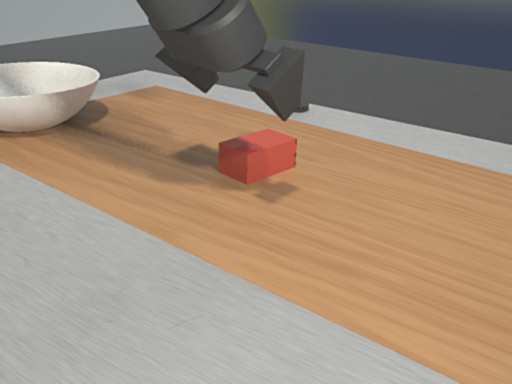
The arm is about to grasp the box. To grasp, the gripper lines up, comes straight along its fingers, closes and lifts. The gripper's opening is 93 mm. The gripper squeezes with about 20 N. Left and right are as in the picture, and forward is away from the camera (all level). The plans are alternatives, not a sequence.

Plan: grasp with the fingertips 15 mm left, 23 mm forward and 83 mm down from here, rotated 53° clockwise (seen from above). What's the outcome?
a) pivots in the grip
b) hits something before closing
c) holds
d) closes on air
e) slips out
b

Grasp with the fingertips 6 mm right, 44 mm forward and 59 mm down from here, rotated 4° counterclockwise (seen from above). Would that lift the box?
Yes

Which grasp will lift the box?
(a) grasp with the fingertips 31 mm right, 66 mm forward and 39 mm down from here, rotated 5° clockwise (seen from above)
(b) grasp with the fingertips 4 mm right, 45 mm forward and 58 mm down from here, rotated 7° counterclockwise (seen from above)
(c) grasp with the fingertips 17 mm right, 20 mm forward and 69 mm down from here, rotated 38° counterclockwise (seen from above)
(b)
